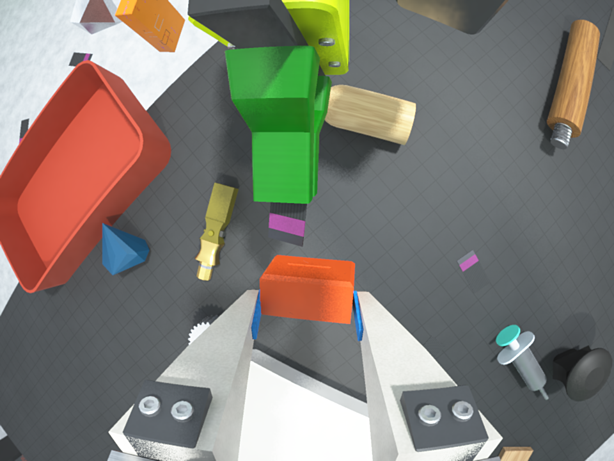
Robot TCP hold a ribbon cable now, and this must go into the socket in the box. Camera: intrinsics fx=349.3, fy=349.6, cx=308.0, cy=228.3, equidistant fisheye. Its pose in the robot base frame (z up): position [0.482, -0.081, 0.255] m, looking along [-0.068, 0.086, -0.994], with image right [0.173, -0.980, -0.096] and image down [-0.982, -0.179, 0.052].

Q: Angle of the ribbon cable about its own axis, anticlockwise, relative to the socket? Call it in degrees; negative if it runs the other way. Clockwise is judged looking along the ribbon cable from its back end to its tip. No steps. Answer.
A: -19

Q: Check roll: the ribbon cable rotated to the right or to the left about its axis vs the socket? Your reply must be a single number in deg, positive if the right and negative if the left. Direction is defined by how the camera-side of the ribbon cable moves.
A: -19

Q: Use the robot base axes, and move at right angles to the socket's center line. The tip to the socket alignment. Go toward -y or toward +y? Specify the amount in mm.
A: 9.9 mm -y

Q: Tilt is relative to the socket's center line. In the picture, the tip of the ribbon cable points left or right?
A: left

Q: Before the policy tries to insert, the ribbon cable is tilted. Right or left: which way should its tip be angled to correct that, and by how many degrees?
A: Right, 3 degrees

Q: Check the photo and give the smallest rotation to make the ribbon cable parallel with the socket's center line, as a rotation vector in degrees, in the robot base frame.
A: [-1, 2, 4]

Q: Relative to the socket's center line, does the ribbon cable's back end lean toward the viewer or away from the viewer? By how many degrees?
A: 2° toward

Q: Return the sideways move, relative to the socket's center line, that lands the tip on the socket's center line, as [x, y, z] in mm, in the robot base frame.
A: [0.5, -9.9, 2.7]

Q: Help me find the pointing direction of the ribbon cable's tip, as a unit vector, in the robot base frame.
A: [-0.97, -0.05, -0.24]

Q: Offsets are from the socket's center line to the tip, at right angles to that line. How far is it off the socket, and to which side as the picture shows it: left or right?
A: 9.4 mm to the left

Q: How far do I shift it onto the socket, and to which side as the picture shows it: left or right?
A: 9.4 mm to the right

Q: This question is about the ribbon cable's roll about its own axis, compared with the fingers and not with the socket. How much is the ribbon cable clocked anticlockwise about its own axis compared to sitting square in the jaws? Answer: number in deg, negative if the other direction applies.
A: -19

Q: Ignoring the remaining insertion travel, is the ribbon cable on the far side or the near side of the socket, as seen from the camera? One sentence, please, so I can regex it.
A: It is on the far side.
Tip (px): x=285, y=241
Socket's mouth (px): x=308, y=266
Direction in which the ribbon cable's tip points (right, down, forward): [-0.10, 0.95, 0.30]
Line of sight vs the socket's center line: 68°
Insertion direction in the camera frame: [-0.04, 0.96, 0.27]
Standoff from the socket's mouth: 8.1 mm
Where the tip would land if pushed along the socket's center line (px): x=284, y=261
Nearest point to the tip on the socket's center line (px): x=309, y=245
